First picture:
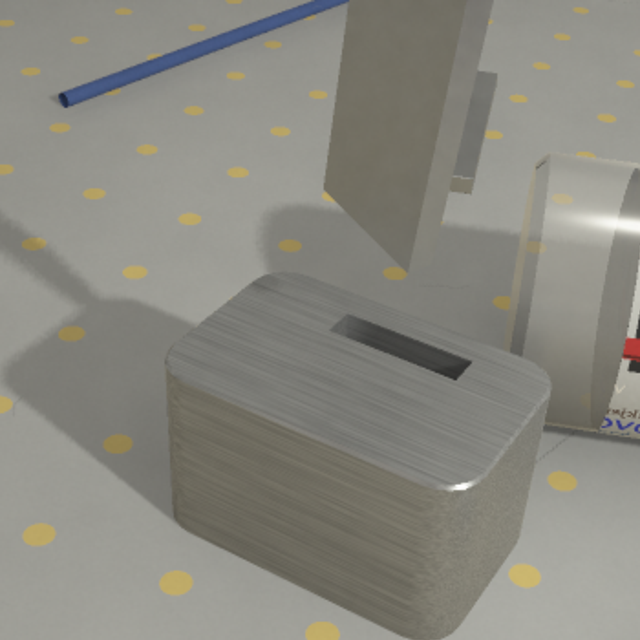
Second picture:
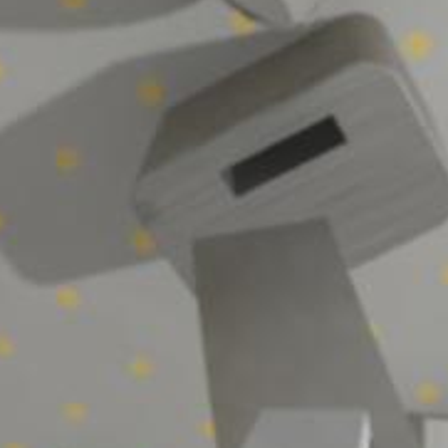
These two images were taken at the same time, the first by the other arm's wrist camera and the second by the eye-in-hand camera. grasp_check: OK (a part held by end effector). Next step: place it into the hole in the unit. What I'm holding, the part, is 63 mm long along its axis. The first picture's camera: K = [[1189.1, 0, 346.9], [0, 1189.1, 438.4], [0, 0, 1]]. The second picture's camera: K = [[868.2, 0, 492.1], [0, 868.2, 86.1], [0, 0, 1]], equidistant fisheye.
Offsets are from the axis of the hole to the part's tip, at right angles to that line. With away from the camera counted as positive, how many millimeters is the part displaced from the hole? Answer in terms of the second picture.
4.5 mm
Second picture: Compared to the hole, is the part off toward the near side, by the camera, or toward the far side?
Toward the far side, 4.5 mm.
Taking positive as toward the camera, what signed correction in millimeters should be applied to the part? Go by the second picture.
+4.5 mm
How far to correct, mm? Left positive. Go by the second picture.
-2.5 mm
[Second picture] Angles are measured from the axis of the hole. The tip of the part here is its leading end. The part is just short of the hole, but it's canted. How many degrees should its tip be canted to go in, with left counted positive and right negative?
-9°
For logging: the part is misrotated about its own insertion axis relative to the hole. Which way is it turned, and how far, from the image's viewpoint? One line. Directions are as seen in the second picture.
clockwise 23 degrees
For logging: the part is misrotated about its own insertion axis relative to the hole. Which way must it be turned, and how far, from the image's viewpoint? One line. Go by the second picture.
counterclockwise 23 degrees
